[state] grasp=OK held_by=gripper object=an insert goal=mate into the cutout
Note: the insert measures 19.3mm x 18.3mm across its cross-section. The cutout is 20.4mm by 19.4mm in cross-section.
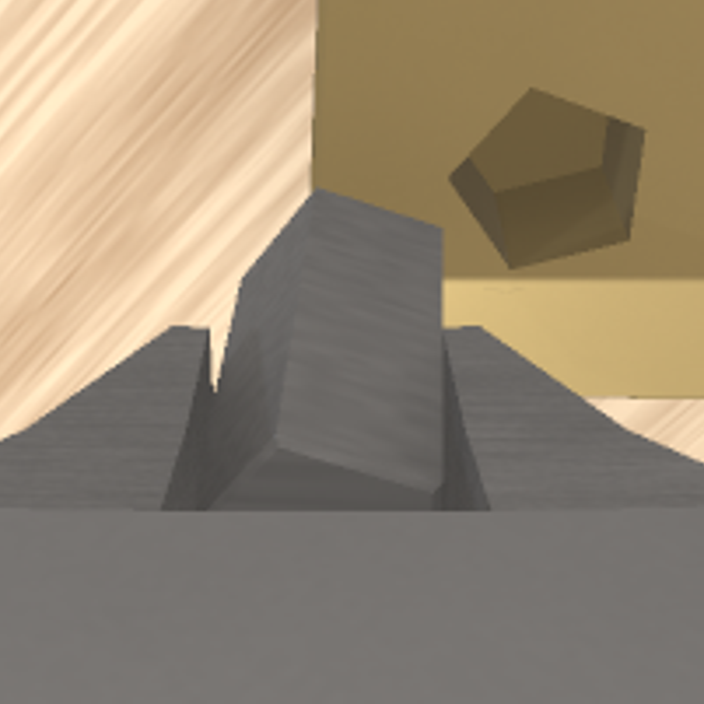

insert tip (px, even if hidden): (351, 279)
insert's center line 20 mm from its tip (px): (338, 402)
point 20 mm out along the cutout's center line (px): (583, 282)
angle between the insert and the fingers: 3.9°
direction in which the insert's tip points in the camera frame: [0.07, -0.50, 0.87]
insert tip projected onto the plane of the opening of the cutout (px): (349, 208)
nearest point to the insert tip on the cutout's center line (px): (574, 251)
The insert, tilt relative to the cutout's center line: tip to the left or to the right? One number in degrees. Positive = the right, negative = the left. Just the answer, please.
3.8
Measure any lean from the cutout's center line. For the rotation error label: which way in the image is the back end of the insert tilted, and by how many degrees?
Left, 3.8°
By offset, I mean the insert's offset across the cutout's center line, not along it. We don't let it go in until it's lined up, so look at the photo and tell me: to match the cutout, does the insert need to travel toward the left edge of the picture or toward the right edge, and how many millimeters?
Toward the right edge, 20.6 mm
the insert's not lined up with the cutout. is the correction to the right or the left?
to the right
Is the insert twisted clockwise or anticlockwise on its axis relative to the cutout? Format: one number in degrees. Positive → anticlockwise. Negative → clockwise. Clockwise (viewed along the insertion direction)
2.3
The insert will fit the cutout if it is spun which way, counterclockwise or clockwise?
clockwise
